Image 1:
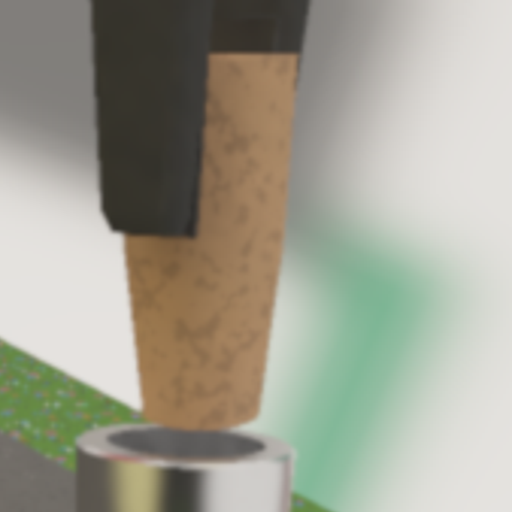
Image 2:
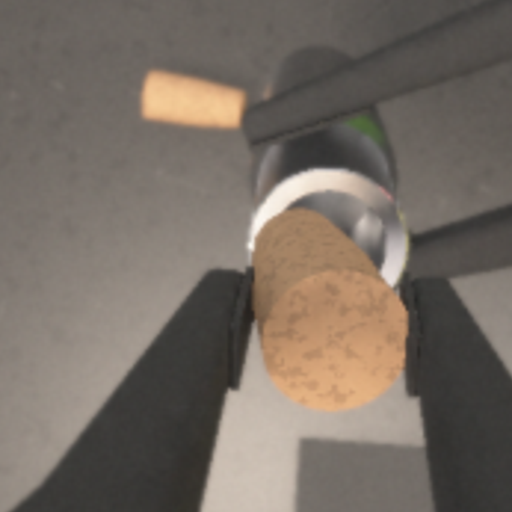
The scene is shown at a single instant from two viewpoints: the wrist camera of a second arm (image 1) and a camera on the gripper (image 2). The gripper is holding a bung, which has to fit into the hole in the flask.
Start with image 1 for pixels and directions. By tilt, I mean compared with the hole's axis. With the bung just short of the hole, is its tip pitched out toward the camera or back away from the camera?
Back away from the camera
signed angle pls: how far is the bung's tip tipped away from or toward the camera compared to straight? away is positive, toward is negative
+8°
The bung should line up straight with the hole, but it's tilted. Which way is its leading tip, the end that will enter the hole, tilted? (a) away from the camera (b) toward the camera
a
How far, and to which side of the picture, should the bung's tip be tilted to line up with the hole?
3° to the left
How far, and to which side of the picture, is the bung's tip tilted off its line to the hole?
3° to the right
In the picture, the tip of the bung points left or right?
right
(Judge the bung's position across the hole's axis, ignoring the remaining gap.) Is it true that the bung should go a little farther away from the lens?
No
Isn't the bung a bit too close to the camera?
No
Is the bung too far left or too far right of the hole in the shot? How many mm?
Right, 1.5 mm
